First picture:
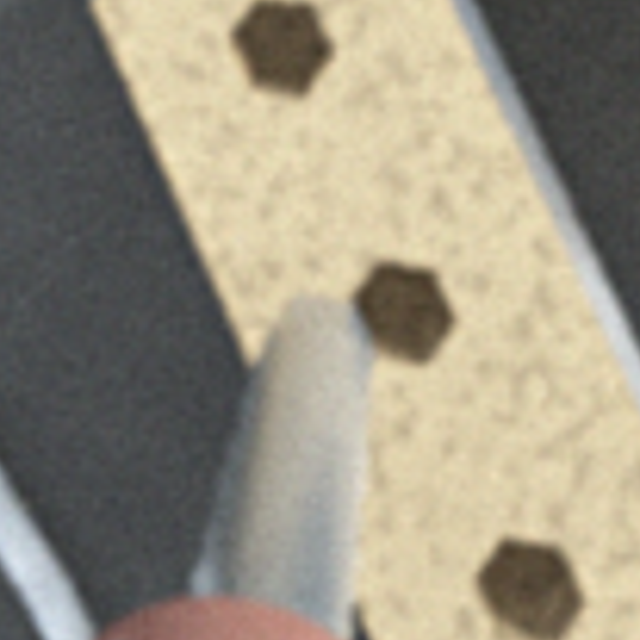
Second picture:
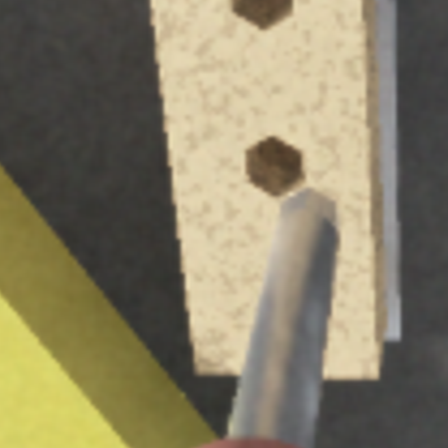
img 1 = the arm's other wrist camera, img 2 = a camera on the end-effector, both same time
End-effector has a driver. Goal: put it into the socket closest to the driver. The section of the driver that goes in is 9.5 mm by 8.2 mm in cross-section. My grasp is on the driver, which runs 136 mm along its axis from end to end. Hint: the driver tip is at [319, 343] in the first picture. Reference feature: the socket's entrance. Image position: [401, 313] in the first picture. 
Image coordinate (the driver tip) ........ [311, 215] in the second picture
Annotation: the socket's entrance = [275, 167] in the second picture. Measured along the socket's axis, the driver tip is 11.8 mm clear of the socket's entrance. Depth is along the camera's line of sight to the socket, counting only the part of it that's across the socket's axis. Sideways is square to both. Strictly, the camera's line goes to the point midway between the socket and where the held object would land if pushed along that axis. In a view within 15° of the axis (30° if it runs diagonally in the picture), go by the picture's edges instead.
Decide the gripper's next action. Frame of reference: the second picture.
Tilt the driver's rear end 3° left, pivoting on its leading end. Shift the driver 7.5 mm left. Then slide it straight in.
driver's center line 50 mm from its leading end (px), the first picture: [280, 557]
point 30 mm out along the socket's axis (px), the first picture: [417, 403]
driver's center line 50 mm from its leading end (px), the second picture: [283, 369]
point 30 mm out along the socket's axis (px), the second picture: [242, 243]
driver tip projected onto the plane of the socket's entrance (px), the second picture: [321, 186]
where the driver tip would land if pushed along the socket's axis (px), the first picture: [318, 311]
